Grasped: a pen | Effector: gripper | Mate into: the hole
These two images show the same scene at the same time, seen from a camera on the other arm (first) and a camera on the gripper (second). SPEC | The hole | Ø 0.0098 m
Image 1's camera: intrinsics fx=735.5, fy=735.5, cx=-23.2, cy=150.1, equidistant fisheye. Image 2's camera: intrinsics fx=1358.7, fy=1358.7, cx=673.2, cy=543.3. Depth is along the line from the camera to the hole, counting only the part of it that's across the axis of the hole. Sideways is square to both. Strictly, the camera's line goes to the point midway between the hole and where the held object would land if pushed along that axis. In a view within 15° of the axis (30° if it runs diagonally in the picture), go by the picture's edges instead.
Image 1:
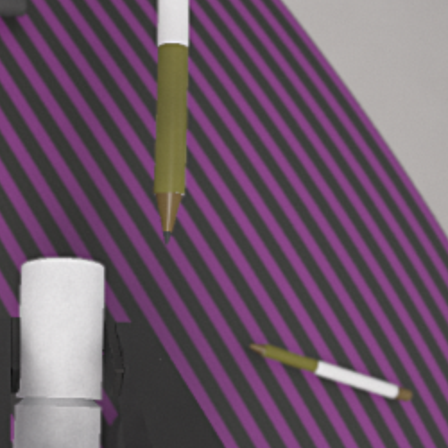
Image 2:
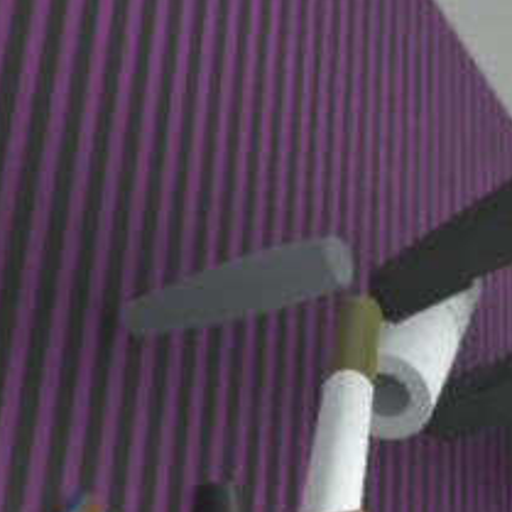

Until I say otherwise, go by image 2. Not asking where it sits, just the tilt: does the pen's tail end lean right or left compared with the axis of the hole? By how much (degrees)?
Right, 7°

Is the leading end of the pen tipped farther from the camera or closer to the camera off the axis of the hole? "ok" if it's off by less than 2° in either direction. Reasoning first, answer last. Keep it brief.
If it were straight, the pen would be seen about 27° from end-on
It's seen about 19° from end-on
Its tail end leans 27 - 19 = 8° closer to the camera, so its leading end points farther from the camera
Answer: Farther

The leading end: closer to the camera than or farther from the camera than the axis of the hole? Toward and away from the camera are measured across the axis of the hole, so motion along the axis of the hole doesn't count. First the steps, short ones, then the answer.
Image 2: leading end at (363, 293), hole at (384, 397)
Image 1: leading end at (166, 244), hole at (62, 266)
Let g be the gap along the axis, d the offset away from image 2's camera, and s the offset to the right in image 2
s ≈ -12.2 mm
In image 2 it looks -15.8 mm out along the axis: 0.51 g + 0.86 d + 0.04 s = -15.8
In image 1 it looks 5.4 mm out along the axis: 0.98 g - 0.12 d + 0.16 s = 5.4
Solving: g = 5.0 mm, d = -20.7 mm
Answer: Closer
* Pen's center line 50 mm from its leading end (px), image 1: (173, 35)
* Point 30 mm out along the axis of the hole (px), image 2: (347, 474)
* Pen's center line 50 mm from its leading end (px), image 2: (347, 399)
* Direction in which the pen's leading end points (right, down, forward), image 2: [-0.15, -0.49, 0.86]
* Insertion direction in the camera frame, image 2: [0.04, -0.55, 0.83]
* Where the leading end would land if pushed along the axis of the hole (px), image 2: (369, 283)
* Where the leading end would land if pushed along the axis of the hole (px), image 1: (166, 264)
